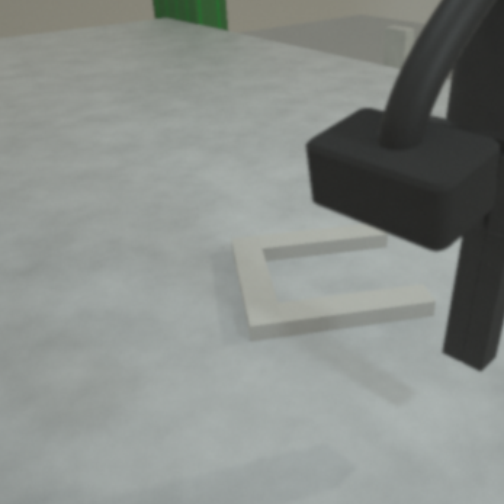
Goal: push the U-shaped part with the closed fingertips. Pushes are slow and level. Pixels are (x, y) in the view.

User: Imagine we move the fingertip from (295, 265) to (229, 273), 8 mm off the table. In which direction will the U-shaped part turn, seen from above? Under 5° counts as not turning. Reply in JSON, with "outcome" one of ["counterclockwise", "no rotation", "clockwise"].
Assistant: {"outcome": "counterclockwise"}
